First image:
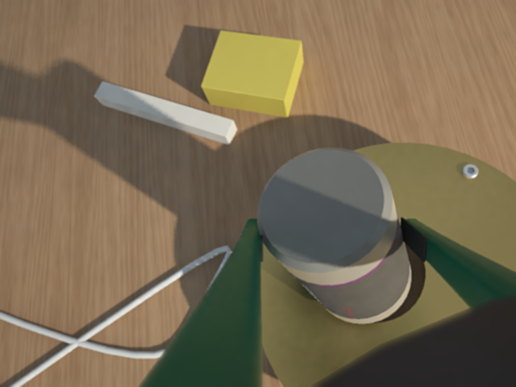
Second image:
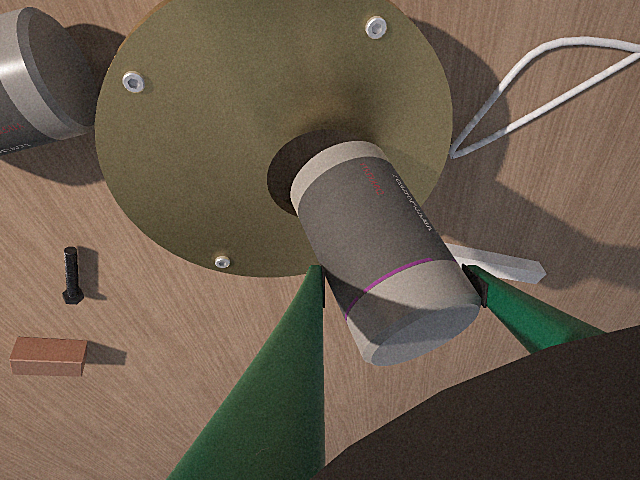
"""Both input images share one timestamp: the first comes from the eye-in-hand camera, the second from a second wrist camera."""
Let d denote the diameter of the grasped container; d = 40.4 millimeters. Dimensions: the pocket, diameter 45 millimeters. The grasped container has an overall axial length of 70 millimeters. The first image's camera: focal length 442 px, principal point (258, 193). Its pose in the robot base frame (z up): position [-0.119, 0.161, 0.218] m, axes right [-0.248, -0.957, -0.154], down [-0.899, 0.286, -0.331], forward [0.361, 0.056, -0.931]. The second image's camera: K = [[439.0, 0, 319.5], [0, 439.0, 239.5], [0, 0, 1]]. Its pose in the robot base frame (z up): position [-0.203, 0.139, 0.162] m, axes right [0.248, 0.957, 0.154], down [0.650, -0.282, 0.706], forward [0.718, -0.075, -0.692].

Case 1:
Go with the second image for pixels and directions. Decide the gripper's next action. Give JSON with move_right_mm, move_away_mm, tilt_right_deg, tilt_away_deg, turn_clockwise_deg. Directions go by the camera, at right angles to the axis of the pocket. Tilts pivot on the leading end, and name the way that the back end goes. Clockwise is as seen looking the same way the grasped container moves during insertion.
{"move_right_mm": -5.8, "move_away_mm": 2.5, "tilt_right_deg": -10, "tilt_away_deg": -11, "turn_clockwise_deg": 0}
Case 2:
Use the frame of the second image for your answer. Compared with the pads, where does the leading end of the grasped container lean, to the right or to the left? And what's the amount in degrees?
21.1° left
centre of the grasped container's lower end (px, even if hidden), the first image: (360, 275)
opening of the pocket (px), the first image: (371, 268)
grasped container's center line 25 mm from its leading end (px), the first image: (349, 255)
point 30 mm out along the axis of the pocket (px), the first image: (377, 254)
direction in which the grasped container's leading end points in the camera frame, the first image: [0.36, 0.45, 0.82]
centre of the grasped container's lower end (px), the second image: (337, 178)
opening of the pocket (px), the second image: (322, 178)
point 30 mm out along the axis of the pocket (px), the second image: (335, 229)
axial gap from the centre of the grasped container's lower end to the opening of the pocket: 6 mm
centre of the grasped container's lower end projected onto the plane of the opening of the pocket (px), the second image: (334, 169)
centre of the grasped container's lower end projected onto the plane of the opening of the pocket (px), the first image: (359, 277)
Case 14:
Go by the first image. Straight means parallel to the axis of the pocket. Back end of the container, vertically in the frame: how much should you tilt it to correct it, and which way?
8.6°, down
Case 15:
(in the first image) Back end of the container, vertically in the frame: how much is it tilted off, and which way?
8.6°, up
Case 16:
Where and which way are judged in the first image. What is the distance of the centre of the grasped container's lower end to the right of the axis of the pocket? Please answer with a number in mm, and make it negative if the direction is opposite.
-5
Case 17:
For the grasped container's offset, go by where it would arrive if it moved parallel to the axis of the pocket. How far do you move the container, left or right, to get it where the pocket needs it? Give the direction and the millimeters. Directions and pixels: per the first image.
5 mm right
